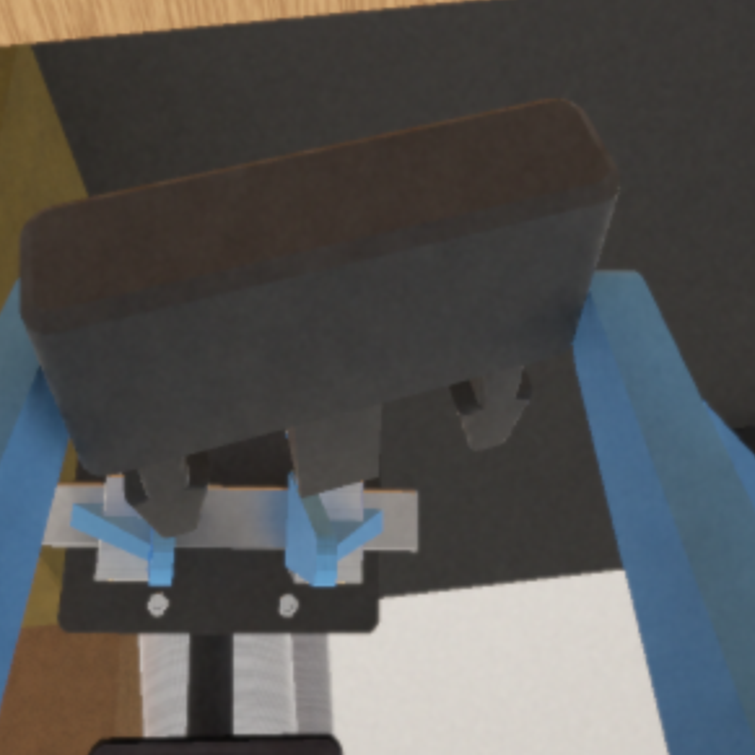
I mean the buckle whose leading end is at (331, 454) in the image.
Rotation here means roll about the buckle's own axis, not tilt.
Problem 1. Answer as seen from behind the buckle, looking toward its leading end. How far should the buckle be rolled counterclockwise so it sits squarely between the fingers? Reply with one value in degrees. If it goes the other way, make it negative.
-15
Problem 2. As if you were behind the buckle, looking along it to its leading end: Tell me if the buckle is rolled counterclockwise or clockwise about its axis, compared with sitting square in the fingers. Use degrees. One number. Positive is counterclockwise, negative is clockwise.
15
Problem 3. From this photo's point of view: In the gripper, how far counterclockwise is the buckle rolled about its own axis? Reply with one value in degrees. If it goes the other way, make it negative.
15
